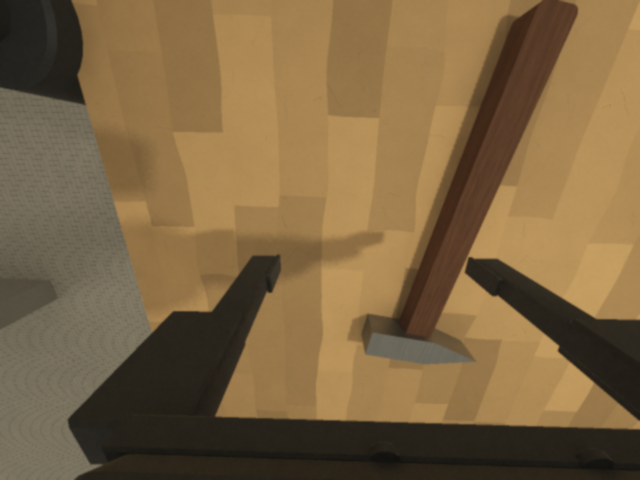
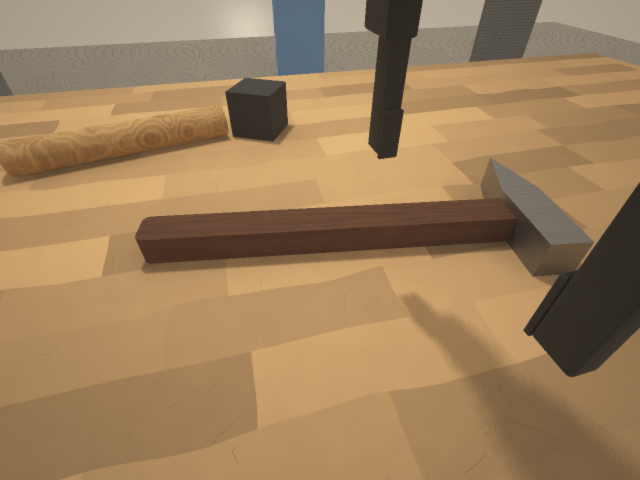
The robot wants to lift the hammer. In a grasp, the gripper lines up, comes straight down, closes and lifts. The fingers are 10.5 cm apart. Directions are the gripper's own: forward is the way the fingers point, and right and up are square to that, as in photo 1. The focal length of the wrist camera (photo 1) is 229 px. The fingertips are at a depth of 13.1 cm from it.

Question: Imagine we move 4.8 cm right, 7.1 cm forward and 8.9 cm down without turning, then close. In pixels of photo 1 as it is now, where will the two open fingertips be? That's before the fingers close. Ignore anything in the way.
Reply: (347, 311) and (454, 313)

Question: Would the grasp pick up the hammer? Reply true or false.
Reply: true
